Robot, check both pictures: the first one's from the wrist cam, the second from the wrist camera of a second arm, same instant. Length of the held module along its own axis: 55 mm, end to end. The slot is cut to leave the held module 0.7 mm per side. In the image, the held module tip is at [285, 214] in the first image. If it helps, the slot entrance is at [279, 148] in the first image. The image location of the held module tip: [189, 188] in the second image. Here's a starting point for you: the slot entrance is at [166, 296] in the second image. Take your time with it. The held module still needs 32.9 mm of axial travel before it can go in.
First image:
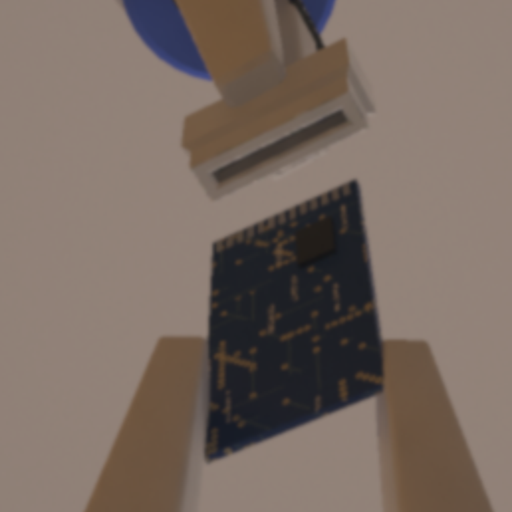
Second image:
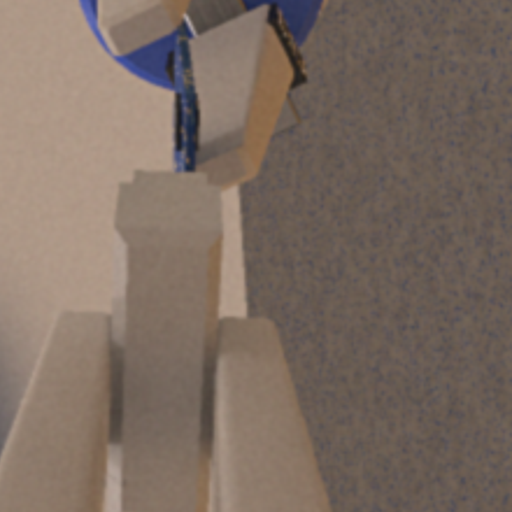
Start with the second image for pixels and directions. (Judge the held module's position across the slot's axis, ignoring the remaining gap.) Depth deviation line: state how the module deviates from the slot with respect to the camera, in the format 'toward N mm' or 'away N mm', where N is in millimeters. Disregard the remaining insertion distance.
toward 2.2 mm
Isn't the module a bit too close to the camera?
Yes
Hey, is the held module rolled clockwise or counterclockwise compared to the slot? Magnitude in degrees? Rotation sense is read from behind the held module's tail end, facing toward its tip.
clockwise, 1°
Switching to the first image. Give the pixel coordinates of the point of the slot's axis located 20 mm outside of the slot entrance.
[280, 196]
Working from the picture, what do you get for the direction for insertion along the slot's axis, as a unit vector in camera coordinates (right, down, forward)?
[-0.05, -0.51, 0.86]
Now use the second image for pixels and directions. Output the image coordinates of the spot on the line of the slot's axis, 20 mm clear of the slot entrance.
[168, 235]
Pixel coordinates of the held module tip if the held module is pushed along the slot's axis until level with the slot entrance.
[188, 281]
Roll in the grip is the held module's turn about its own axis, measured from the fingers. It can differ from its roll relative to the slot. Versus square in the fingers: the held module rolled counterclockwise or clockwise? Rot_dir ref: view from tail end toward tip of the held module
counterclockwise
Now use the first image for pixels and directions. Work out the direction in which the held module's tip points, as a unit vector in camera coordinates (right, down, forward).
[-0.05, -0.54, 0.84]
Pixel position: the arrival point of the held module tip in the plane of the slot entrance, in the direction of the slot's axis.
[282, 131]
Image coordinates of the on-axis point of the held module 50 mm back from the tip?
[293, 402]
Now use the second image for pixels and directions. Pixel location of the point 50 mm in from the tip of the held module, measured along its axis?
[179, 91]
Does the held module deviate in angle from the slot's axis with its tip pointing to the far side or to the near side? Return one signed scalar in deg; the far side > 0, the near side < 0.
-1
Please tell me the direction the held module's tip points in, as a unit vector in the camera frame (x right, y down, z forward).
[0.05, 0.38, -0.92]
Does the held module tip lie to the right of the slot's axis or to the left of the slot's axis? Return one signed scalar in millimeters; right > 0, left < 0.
2.9
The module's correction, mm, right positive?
-2.9 mm
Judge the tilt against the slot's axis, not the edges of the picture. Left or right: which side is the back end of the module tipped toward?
Left
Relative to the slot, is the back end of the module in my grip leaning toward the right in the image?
No
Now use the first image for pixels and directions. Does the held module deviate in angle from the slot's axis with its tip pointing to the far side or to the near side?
near side
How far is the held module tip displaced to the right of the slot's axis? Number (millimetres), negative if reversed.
0.8
